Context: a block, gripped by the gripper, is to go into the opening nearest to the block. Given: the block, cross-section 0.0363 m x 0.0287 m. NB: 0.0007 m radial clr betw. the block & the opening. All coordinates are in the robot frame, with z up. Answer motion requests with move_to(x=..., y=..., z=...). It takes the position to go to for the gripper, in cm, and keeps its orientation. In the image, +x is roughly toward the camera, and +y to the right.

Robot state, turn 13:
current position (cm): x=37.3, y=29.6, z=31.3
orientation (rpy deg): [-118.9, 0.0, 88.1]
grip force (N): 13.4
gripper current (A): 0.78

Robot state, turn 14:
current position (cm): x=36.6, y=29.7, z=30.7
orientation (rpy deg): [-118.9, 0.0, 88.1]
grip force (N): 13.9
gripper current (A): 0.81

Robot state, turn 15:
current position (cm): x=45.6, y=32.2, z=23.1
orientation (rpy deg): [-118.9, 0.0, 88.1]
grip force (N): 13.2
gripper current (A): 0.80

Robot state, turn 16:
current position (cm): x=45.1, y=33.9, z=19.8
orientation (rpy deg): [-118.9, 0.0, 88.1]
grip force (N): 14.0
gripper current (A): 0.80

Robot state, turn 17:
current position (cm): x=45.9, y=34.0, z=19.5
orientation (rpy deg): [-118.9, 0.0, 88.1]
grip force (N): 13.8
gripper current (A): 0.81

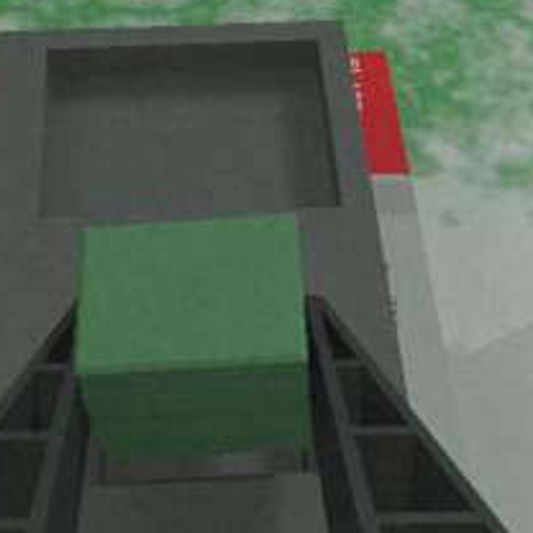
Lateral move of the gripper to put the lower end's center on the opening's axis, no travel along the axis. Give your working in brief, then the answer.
Now at x=45.9, y=34.0, z=19.5
Move by x=0.0, y=-0.1, z=0.0
x: 45.9 + 0.0 = 45.9
y: 34.0 - 0.1 = 33.9
z: 19.5 + 0.0 = 19.5
So: move_to(x=45.9, y=33.9, z=19.5)
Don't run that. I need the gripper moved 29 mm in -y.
move_to(x=45.9, y=31.1, z=19.5)
